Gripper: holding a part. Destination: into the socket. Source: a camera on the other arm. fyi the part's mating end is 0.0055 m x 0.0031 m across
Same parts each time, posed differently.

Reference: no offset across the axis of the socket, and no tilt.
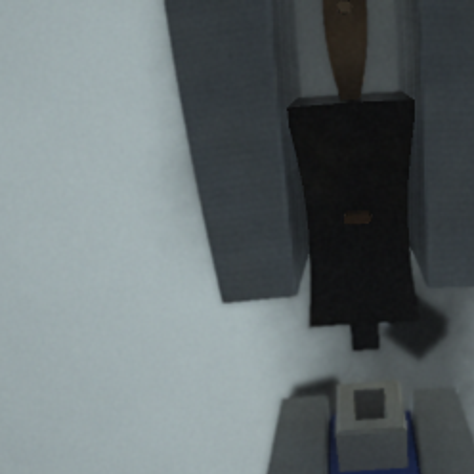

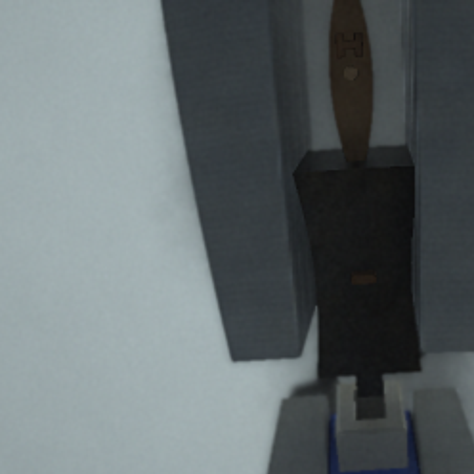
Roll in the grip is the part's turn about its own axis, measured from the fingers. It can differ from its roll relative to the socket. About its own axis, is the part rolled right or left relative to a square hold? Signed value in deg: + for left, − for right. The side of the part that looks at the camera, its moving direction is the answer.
-3
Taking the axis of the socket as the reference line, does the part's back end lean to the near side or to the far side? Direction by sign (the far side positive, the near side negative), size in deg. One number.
0
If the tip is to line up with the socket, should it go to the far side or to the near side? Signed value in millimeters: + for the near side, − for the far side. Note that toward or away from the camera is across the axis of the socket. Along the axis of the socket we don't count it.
-0.2
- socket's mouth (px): [369, 403]
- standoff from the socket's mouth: 3.0 mm

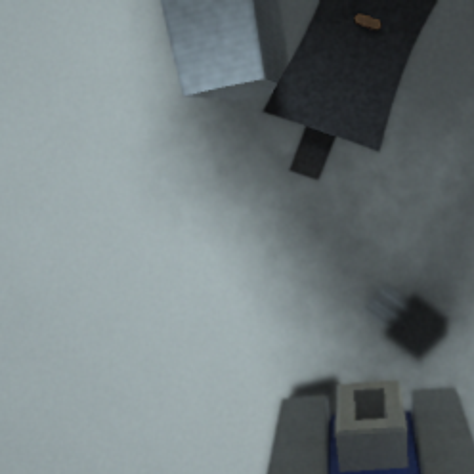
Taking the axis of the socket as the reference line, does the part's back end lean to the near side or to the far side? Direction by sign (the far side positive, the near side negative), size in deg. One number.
3
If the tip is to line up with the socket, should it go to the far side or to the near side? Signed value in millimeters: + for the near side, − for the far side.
1.7
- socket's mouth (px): [369, 403]
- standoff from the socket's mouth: 27.7 mm

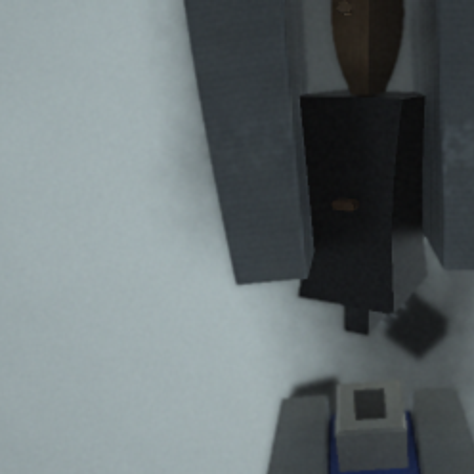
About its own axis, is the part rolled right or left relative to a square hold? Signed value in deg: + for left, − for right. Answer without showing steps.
24
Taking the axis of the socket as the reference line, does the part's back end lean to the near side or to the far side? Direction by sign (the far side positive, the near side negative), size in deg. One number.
0
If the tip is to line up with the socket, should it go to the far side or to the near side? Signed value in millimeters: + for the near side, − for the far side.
3.3
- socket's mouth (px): [369, 403]
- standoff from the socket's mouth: 8.9 mm

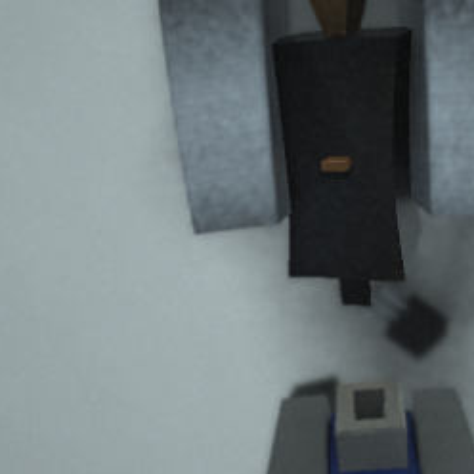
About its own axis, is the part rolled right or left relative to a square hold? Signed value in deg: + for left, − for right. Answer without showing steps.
14
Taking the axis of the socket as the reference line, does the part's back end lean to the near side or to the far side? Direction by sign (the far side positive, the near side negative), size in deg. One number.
-6
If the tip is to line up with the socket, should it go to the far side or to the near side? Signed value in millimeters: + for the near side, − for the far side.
-1.5
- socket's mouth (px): [369, 403]
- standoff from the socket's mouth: 15.1 mm

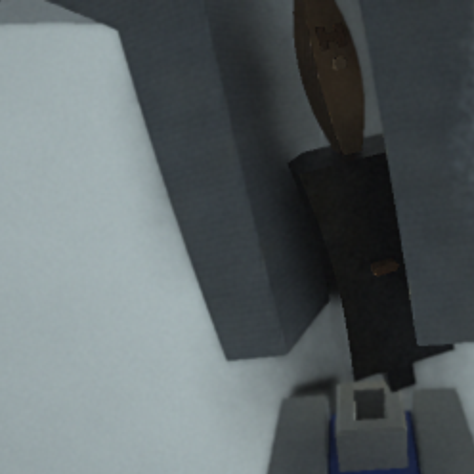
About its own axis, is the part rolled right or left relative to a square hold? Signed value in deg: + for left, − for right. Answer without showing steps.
-26
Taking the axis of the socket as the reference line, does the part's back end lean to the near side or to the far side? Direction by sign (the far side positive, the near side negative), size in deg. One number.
0
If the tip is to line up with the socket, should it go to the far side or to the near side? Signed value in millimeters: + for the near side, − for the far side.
-0.8
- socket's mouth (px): [369, 403]
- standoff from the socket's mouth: 4.1 mm

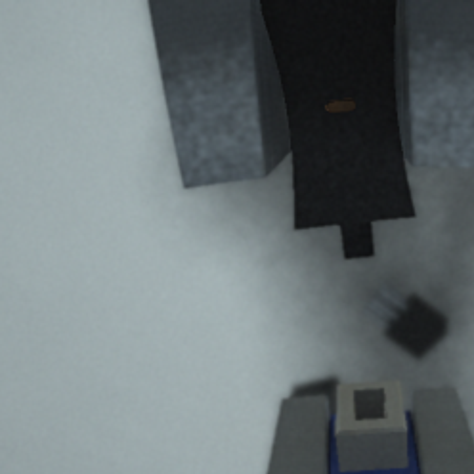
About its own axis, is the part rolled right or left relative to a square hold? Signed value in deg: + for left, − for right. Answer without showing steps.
0
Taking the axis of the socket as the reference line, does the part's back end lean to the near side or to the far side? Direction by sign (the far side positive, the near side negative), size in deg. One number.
-3
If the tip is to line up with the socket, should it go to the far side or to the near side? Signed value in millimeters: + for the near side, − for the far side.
0.1
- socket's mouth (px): [369, 403]
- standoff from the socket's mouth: 19.5 mm

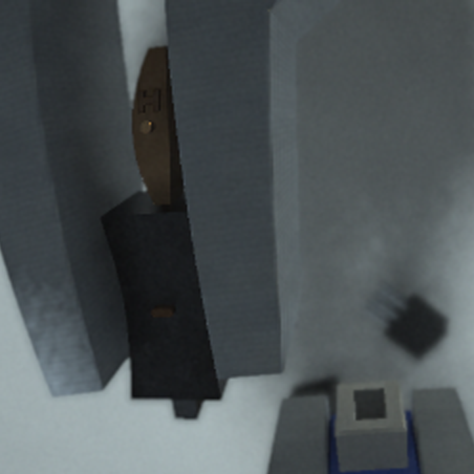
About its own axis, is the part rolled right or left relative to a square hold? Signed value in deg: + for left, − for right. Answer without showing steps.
0
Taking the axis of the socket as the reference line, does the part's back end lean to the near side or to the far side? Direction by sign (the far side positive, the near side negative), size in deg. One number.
1
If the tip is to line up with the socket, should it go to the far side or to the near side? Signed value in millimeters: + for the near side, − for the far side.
5.7
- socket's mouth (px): [369, 403]
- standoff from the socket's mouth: 0.4 mm
